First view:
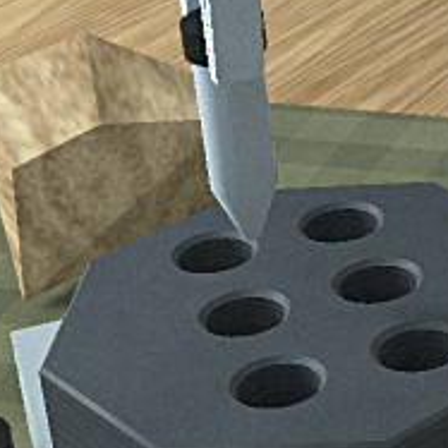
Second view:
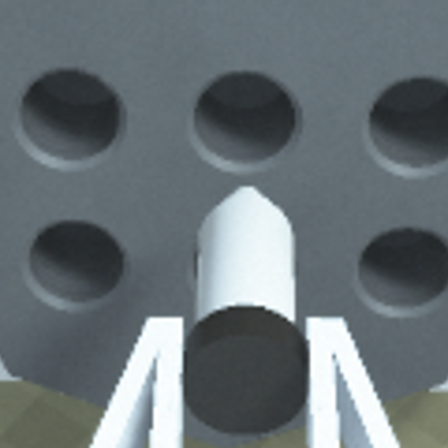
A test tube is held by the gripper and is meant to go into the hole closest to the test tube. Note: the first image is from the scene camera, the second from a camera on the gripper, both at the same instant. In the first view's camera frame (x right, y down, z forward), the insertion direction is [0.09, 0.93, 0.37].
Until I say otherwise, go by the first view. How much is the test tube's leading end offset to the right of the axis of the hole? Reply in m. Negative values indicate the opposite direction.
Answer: 0.0031
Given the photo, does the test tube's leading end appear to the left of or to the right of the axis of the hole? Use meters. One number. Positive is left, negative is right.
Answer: -0.0031
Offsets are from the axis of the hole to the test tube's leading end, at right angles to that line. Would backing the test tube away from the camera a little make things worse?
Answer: Yes
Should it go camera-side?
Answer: Yes.
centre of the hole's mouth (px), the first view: (244, 312)
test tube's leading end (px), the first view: (252, 236)
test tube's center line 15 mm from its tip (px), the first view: (240, 156)
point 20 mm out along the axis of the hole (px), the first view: (229, 207)
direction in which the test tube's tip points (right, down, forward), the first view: [0.09, 0.93, 0.37]
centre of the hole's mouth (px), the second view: (244, 122)
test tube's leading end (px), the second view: (246, 195)
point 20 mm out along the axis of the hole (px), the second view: (243, 199)
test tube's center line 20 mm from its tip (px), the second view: (245, 283)
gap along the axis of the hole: 0.0135 m
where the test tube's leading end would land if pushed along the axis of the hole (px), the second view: (246, 143)
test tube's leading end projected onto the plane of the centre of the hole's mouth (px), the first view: (262, 307)
